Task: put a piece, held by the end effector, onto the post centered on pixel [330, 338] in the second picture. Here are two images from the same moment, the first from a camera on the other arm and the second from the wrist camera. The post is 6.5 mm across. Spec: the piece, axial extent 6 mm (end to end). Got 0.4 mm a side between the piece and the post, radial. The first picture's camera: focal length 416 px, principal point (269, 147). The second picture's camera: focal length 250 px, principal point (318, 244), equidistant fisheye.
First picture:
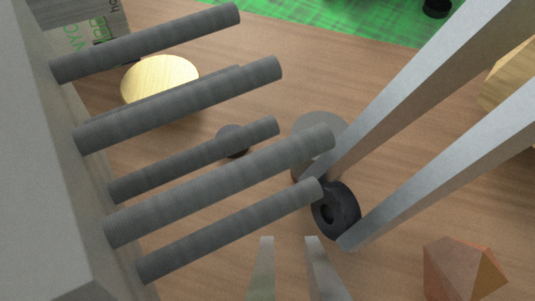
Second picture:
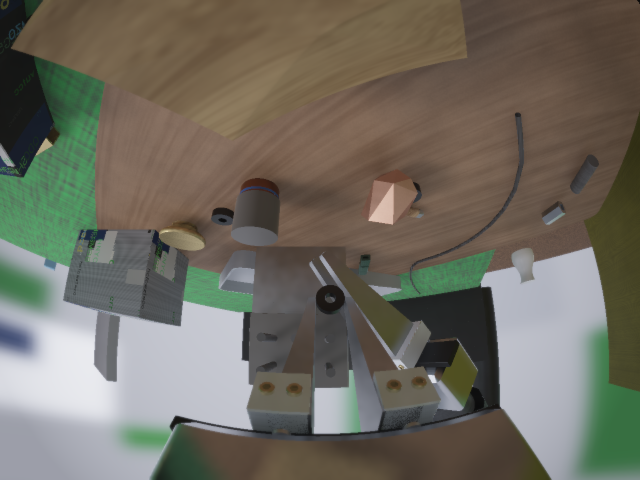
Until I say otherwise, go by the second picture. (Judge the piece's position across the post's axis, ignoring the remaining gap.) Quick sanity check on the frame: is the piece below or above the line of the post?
Above

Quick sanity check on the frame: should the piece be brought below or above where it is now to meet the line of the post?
Below

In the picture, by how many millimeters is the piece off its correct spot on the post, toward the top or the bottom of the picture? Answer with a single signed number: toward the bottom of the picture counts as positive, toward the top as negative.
-24.9 mm

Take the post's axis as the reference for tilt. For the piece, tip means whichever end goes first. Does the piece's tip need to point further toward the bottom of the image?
No

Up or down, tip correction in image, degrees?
Up 13°

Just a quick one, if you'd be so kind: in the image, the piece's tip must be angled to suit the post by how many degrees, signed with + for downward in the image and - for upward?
-13°
